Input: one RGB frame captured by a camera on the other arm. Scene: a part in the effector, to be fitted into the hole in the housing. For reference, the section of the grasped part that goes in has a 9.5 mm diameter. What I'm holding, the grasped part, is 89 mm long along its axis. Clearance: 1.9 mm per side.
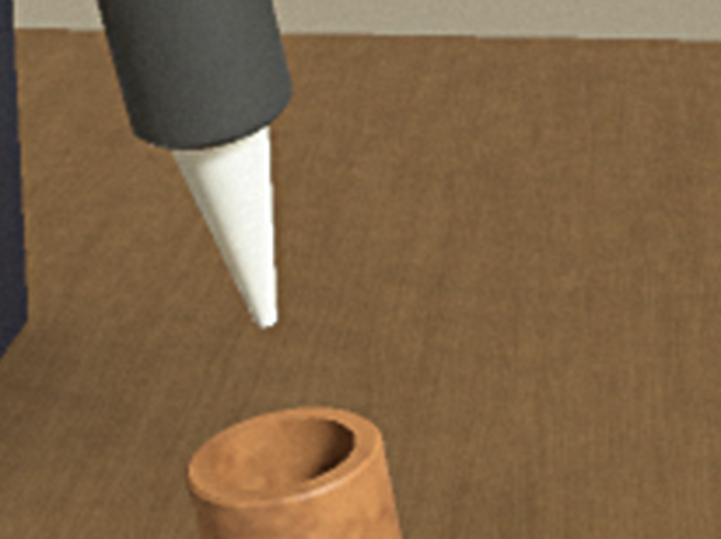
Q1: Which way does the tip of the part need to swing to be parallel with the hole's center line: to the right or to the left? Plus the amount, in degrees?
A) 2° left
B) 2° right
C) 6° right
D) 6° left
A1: A
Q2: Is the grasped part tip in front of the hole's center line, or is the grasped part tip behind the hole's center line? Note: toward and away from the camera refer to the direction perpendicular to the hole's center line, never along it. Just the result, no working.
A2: behind
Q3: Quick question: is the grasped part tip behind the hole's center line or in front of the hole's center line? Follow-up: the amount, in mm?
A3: 9.4 mm behind
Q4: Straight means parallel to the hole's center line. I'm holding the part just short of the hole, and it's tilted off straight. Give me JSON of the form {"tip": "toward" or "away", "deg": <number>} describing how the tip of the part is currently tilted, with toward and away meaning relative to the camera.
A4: {"tip": "away", "deg": 5}
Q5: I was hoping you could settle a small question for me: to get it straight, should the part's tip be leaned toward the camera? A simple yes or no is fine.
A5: Yes
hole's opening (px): [282, 452]
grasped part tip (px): [265, 321]
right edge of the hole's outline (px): [355, 436]
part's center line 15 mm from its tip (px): [229, 177]
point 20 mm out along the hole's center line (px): [237, 250]
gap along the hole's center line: 8.9 mm
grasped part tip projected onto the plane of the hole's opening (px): [284, 406]
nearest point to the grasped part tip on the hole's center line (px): [263, 364]
